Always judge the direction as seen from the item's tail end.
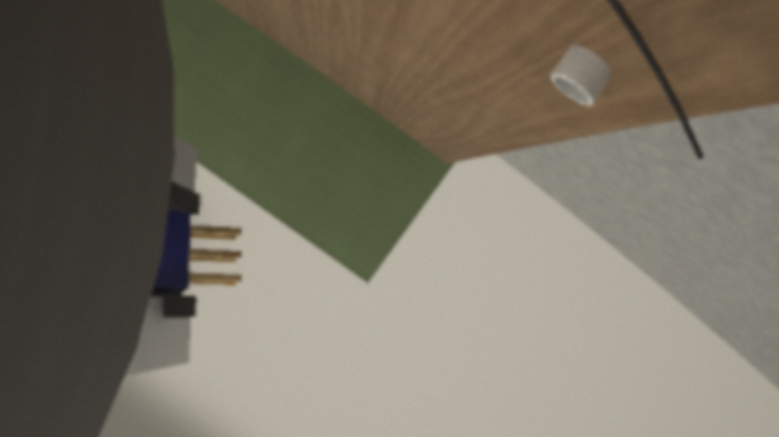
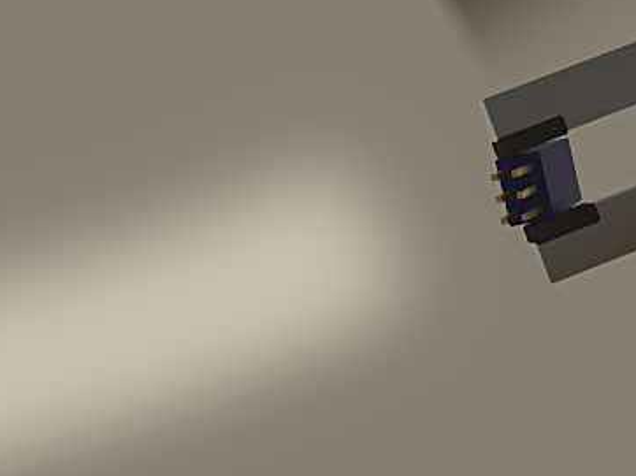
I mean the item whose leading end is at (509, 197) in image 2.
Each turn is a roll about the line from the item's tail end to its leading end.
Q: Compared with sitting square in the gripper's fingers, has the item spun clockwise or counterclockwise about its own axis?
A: counterclockwise
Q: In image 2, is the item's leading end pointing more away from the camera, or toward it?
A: toward
